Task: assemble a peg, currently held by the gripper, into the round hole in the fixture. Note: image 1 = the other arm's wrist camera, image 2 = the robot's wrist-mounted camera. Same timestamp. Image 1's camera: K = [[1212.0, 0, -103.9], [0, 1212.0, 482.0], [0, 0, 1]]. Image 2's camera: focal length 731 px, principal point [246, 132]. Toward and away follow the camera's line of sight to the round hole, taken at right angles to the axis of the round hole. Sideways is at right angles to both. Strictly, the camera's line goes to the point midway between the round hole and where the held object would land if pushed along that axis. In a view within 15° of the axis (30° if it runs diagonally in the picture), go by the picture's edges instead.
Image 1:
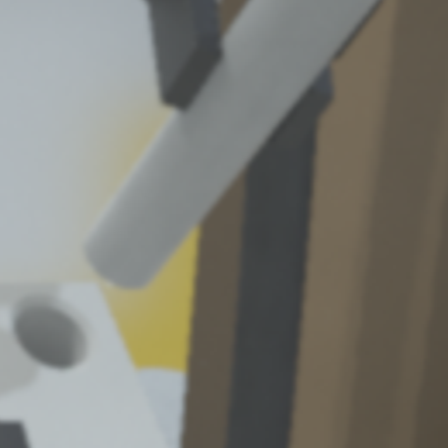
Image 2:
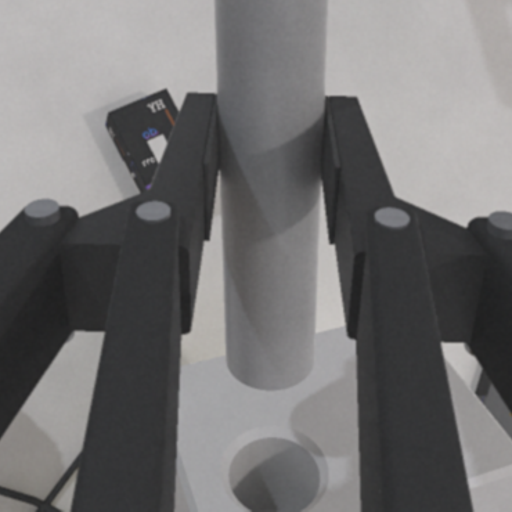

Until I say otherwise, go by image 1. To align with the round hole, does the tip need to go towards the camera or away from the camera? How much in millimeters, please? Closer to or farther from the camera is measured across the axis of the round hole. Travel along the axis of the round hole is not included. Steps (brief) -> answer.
Image 1: tip at [116, 261], round hole at [54, 332]
Image 2: tip at [270, 360], round hole at [274, 469]
Let g be the gap along the axis, d the offset away from image 1's camera, and s the offset to the right in image 1
s ≈ 2.9 mm
In image 1 it looks 23.2 mm out along the axis: 0.74 g + 0.68 d = 23.2
In image 2 it looks 22.4 mm out along the axis: 0.62 g - 0.73 d + 0.3 s = 22.4
Solving: g = 32.8 mm, d = -1.6 mm
=> Away, 1.6 mm
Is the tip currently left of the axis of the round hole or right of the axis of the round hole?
Right
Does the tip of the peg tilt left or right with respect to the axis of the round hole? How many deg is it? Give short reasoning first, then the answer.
Tip at [116, 261]
50 mm back along its center line: [228, 112]
If it were straight, that would be at [223, 109]
The difference has a component of 6.0 px right
At about 4.59 px/mm, that's 6.0 / 4.59 = 1.3 mm
Its rear end leans asin(1.3 / 50) = 1° that way, so its tip points left
=> Left, 1°
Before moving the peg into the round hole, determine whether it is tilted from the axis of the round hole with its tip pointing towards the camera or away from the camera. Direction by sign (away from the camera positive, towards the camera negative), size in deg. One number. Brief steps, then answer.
Tip at [116, 261]
50 mm back along its center line: [228, 112]
If it were straight, that would be at [223, 109]
The difference has a component of 0.0 px away from the camera
At about 2.51 px/mm, that's 0.0 / 2.51 = 0.0 mm
Its rear end leans asin(0.0 / 50) = 0° that way
=> 0
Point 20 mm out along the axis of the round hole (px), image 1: [86, 284]
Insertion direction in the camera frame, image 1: [-0.32, 0.52, 0.79]
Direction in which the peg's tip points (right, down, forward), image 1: [-0.34, 0.50, 0.79]
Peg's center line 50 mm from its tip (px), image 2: [270, 168]
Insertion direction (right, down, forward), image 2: [-0.01, 0.89, 0.46]
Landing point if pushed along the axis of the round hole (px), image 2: [266, 460]
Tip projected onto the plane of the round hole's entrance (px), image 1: [60, 341]
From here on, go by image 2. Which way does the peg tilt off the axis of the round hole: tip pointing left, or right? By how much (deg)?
Right, 1°
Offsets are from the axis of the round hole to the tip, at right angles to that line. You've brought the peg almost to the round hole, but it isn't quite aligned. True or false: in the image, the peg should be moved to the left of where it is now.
False
